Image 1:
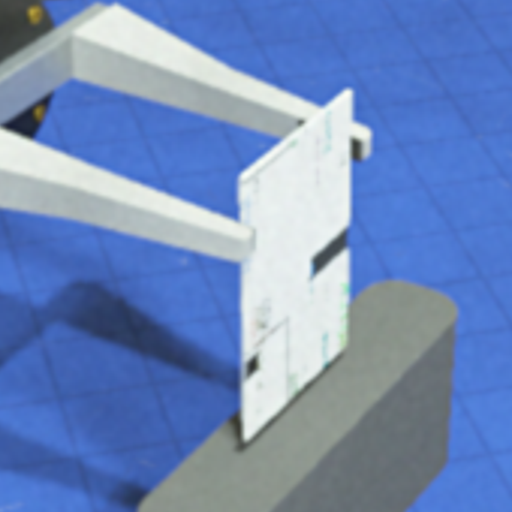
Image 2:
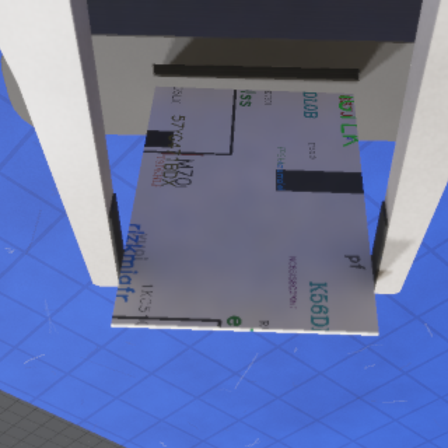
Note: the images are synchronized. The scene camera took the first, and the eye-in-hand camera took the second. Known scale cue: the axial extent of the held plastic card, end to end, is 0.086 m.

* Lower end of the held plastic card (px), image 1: (296, 391)
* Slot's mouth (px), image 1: (288, 399)
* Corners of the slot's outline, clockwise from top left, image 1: (230, 449), (333, 349), (342, 352), (240, 453)
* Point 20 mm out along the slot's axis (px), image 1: (289, 343)
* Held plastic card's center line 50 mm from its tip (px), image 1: (296, 245)
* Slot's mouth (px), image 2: (256, 72)
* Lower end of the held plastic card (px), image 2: (254, 91)
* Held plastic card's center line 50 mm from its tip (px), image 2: (249, 212)
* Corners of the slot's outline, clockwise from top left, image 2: (153, 64), (360, 69), (358, 80), (154, 75)
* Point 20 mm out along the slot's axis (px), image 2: (255, 115)
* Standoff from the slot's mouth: 4 mm
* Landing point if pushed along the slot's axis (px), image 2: (254, 82)
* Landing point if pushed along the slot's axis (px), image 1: (296, 403)
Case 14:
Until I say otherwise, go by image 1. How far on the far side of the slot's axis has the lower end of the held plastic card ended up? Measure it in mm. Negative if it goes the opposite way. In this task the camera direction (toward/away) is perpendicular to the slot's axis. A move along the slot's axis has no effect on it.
-2
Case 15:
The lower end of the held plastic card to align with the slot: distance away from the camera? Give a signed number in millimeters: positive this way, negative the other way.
2
